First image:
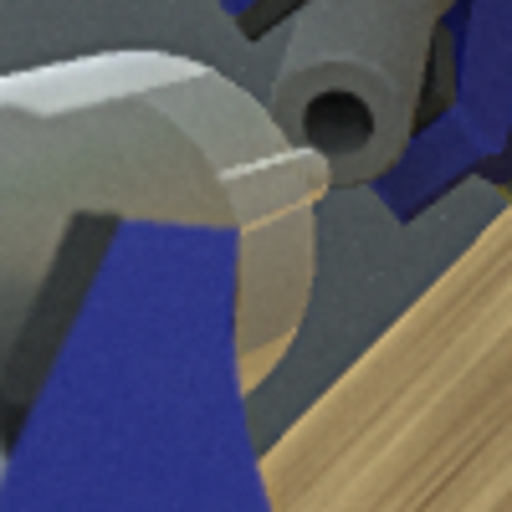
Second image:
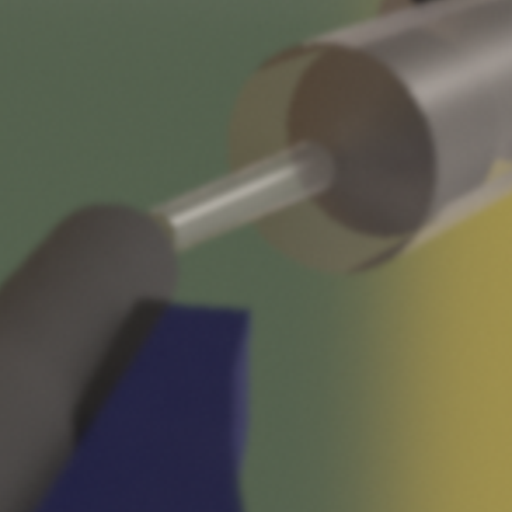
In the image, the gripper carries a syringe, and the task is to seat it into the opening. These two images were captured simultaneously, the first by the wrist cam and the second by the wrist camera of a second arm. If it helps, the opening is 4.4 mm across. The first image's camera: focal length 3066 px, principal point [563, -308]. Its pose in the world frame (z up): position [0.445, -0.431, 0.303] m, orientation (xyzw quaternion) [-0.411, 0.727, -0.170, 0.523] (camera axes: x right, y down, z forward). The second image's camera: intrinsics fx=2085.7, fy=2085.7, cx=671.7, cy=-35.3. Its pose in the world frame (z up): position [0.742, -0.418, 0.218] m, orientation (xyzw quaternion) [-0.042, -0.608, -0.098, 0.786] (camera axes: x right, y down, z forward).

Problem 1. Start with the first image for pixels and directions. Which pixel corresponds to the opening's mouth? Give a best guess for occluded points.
[338, 123]
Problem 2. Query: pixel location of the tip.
[304, 175]
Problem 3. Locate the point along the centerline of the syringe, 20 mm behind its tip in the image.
[175, 224]
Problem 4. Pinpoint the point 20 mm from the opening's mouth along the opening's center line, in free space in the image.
[299, 259]
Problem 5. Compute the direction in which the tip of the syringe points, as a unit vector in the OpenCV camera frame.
[0.26, 0.02, 0.97]
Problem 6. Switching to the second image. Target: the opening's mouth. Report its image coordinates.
[111, 266]
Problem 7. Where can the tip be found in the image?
[157, 234]
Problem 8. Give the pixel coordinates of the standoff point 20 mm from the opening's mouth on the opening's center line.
[181, 179]
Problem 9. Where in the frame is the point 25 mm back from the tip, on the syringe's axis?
[331, 157]
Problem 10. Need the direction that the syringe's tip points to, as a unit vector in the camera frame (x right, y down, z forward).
[-0.34, 0.13, -0.93]
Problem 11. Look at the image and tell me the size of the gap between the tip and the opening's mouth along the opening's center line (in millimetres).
8.9
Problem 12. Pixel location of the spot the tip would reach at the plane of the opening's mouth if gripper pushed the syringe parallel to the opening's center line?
[124, 276]
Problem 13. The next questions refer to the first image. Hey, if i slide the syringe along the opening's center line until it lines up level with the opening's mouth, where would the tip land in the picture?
[321, 118]
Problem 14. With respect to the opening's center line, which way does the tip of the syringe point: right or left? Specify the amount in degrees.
17° right
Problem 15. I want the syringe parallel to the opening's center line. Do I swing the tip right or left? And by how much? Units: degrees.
17° left
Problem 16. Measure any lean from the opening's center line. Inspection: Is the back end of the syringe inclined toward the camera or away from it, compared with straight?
The back end is inclined 11° toward the camera.
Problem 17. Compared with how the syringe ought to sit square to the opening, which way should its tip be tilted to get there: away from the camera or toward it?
Toward it
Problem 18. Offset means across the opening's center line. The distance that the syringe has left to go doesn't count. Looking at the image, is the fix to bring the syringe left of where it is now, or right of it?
The fix is to bring it right.
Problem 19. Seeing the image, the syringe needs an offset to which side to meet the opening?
The right
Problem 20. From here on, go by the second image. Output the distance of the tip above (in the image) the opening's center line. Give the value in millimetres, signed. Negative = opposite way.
-0.7
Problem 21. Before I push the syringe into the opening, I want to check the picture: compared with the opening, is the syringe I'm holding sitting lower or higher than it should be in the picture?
lower
